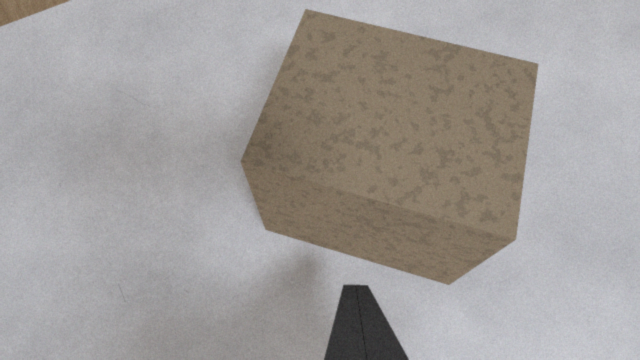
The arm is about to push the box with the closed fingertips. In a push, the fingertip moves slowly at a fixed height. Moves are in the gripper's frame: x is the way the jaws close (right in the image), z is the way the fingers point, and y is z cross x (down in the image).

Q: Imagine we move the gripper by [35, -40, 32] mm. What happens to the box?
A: It slides, and turns counterclockwise by about 35° (seen from above).

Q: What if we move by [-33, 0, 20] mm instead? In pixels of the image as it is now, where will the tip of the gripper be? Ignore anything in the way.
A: [252, 262]

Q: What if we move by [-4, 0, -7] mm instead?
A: [343, 309]
